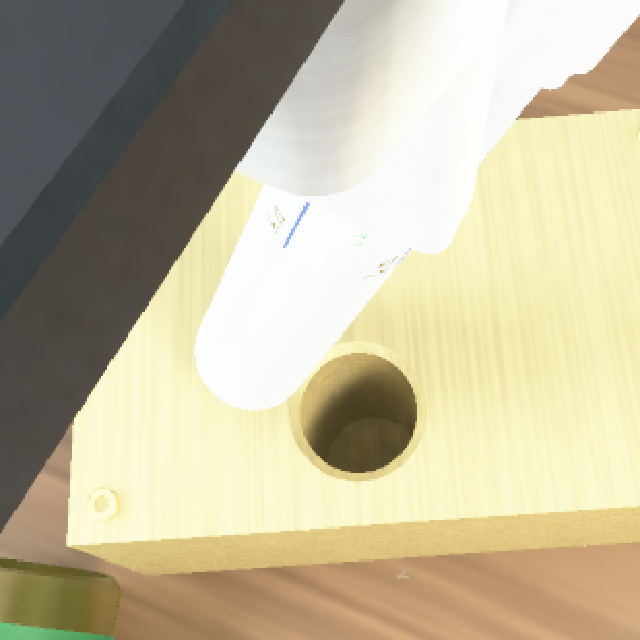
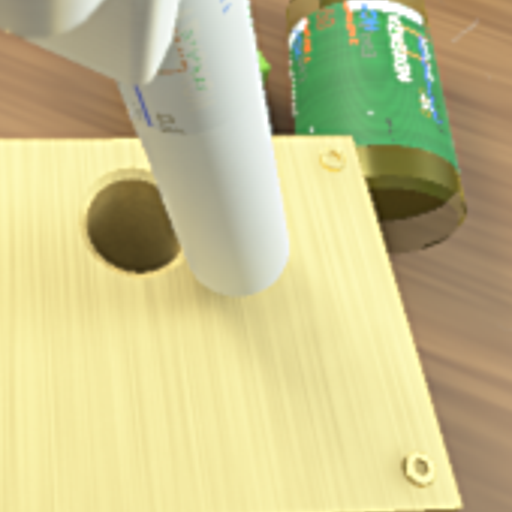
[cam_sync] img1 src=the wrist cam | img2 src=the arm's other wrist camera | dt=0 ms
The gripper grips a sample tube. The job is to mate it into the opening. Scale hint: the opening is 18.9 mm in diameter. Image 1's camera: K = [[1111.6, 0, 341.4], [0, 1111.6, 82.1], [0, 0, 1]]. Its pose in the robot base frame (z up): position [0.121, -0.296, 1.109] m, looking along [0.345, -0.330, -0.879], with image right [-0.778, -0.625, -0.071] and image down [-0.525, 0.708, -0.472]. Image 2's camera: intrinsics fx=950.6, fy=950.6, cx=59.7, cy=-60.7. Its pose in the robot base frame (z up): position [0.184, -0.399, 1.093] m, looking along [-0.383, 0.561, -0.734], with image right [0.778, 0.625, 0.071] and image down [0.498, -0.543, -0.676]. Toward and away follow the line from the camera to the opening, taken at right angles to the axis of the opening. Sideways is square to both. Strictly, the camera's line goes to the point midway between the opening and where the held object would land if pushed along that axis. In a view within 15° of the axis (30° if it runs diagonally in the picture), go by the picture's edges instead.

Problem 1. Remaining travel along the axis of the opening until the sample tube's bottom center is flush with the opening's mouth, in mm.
6.7 mm
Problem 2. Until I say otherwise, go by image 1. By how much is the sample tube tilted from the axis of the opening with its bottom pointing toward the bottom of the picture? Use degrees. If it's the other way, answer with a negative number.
2
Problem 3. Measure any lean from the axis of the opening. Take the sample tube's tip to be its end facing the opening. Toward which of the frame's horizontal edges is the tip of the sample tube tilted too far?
Toward the bottom edge
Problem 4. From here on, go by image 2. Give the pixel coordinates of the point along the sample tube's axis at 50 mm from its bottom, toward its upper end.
(197, 105)
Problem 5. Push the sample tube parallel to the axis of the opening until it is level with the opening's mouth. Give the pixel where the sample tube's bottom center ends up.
(228, 262)
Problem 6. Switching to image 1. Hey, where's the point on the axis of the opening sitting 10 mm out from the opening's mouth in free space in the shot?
(354, 395)
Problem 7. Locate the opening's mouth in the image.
(357, 409)
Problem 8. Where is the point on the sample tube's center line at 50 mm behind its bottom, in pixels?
(325, 233)
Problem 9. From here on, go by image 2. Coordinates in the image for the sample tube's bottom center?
(236, 246)
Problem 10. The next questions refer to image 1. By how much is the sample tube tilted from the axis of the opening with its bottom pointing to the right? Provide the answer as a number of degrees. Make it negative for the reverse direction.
-18
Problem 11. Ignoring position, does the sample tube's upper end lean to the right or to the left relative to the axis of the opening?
Right
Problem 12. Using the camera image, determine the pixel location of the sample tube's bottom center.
(251, 353)
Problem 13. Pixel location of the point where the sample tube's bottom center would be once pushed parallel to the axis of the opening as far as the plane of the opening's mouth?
(257, 363)
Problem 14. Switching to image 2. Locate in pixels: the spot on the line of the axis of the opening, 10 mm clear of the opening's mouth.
(144, 195)
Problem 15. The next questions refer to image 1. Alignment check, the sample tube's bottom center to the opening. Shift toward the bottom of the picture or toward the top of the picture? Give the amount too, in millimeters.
Down, 7.6 mm
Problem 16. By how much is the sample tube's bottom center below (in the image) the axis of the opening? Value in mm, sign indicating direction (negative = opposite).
-7.6
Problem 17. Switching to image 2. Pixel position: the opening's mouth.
(137, 220)
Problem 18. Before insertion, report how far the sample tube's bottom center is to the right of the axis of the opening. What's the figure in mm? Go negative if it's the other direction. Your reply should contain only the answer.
18.0
